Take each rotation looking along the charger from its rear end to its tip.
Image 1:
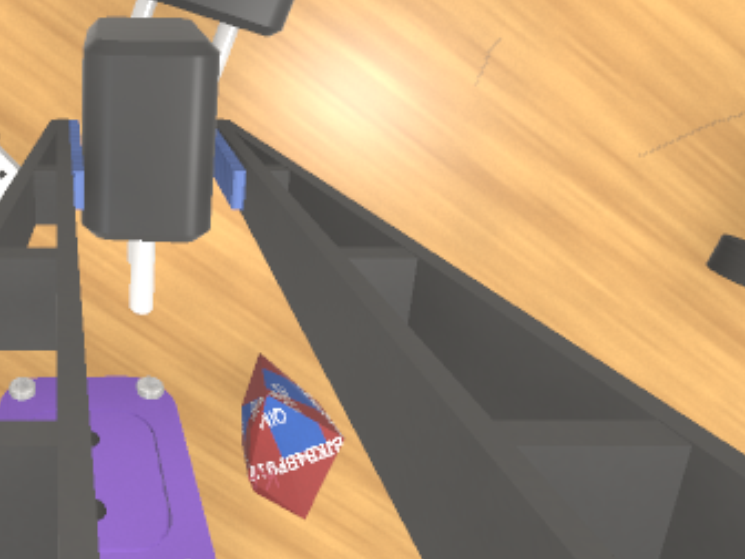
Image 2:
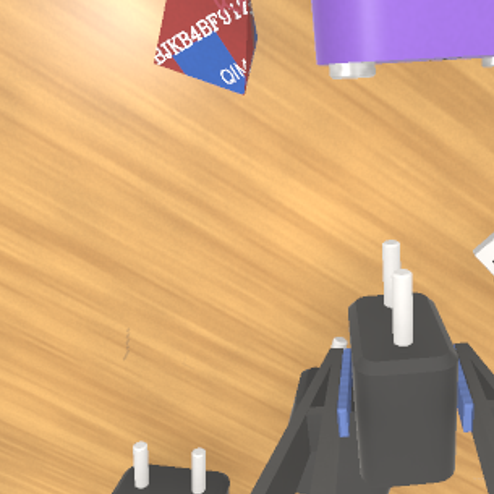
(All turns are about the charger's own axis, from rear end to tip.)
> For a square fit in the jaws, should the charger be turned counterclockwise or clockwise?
Counterclockwise
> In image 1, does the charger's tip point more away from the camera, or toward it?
Away
